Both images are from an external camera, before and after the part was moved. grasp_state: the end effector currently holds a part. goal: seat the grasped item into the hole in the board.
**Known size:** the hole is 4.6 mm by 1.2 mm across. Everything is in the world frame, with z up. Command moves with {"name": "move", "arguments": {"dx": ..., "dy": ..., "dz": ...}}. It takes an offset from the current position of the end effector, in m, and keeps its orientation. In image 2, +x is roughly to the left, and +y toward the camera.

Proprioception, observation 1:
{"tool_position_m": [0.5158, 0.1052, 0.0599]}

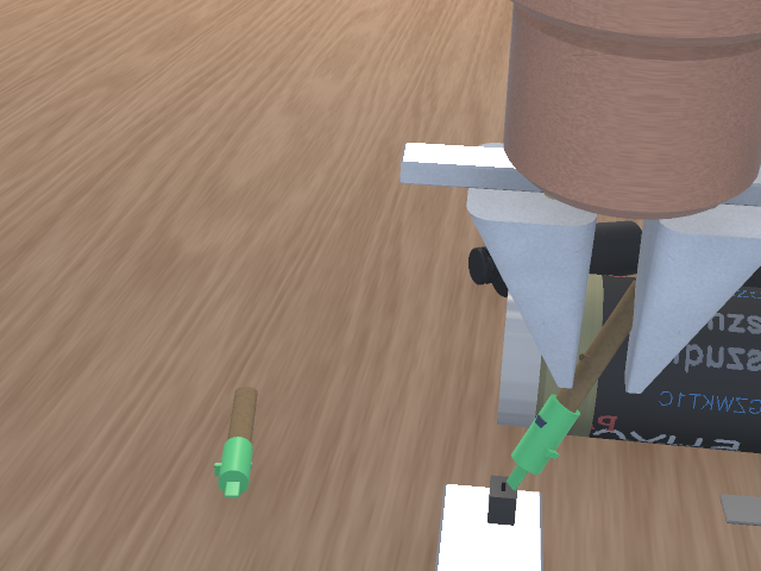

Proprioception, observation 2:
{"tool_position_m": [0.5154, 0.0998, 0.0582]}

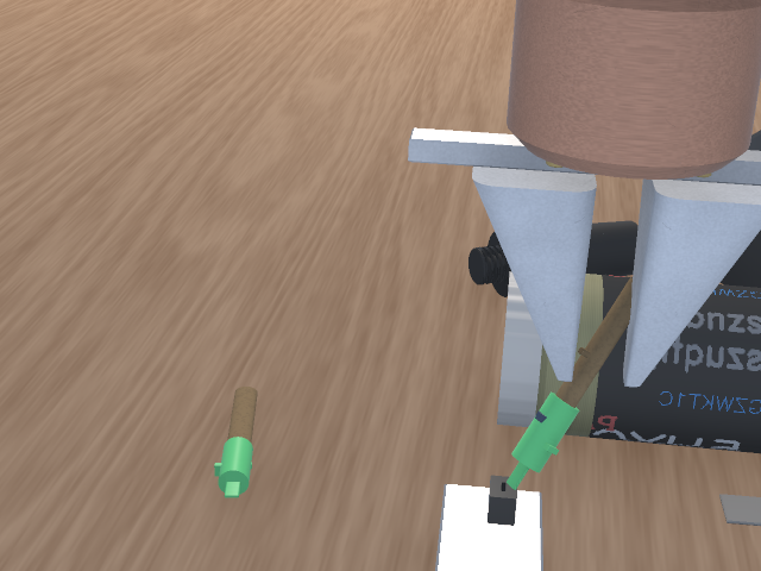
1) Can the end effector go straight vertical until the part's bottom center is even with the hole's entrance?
{"name": "move", "arguments": {"dx": 0.0000, "dy": 0.0000, "dz": -0.0004}}
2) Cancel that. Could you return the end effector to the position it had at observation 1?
{"name": "move", "arguments": {"dx": 0.0004, "dy": 0.0054, "dz": 0.0017}}
